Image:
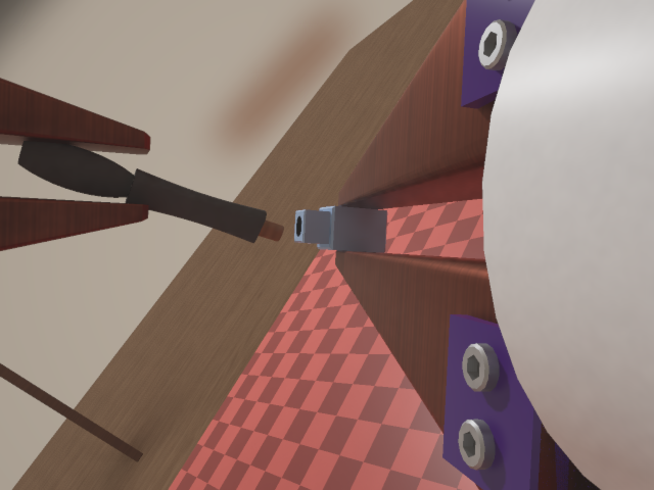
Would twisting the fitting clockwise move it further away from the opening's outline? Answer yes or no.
Yes

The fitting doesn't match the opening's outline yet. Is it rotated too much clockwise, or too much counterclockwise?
It's rotated too much clockwise.

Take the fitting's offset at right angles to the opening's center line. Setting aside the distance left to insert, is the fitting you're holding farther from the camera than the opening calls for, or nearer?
Farther

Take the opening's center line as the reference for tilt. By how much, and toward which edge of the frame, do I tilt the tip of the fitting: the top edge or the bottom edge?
13° toward the top edge

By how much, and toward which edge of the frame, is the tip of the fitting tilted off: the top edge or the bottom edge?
13° toward the bottom edge

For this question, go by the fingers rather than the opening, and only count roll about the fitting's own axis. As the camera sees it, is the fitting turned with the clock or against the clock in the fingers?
with

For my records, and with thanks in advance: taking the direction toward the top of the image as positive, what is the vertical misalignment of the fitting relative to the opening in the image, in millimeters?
-2 mm
